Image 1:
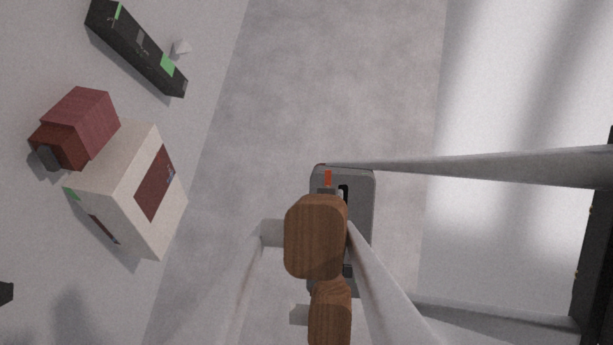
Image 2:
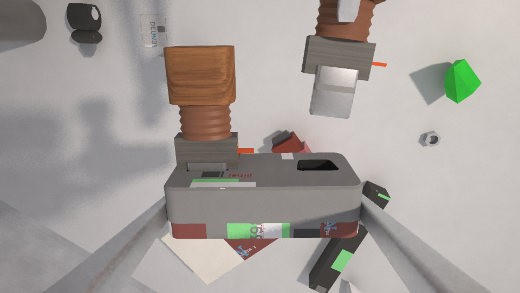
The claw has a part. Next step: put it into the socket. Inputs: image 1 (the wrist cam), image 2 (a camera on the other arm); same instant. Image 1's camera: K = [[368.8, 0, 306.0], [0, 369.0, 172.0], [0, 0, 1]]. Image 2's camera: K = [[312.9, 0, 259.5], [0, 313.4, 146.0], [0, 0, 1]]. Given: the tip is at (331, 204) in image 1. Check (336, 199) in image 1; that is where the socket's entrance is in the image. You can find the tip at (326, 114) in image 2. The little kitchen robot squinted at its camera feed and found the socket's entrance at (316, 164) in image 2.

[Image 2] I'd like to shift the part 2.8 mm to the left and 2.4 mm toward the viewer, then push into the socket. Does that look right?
Not yet. Swing the part's back end 7 degrees to the left and 5 degrees toward the viewer, pivoting on its tip. Then make that move, and guide it straight in.
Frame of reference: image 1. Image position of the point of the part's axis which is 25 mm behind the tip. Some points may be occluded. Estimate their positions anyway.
(325, 218)
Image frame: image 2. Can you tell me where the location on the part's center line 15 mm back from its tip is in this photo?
(334, 70)
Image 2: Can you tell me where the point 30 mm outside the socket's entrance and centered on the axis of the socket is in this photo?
(320, 81)
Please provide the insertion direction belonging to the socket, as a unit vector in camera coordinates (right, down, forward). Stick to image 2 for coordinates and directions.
[0.01, 0.94, 0.34]
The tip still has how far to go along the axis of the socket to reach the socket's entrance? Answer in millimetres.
18.2 mm
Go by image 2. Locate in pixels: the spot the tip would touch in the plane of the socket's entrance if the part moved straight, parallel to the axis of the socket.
(323, 162)
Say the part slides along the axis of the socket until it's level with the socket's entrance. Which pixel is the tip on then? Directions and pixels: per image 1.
(333, 192)
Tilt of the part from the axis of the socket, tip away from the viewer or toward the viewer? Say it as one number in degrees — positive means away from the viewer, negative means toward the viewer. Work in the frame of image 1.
7
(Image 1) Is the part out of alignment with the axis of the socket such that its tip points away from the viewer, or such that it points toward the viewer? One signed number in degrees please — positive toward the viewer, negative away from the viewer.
-7
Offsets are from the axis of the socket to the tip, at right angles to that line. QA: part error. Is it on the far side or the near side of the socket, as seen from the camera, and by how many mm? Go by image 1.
Near side, 3.1 mm
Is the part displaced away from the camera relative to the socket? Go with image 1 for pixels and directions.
No
